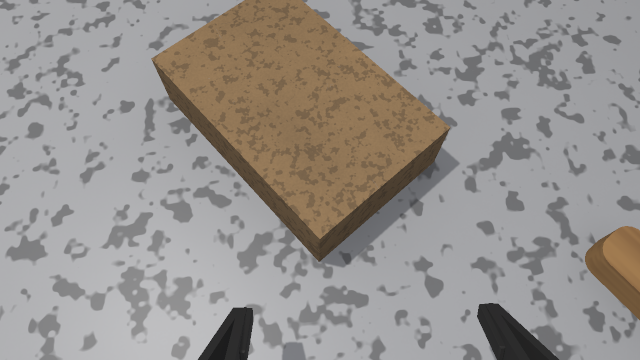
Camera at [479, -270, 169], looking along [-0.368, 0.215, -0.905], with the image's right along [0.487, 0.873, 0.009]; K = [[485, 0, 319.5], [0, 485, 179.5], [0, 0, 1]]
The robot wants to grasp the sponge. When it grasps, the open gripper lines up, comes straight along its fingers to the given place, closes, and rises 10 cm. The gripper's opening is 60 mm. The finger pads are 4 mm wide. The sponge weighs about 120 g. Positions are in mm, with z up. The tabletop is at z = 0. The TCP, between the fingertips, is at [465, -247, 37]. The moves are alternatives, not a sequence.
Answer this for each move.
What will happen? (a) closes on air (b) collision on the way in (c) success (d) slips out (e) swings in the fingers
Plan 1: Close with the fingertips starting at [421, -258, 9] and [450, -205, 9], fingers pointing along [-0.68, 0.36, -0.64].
d
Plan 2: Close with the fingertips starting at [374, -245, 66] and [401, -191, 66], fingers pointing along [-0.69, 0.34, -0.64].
a
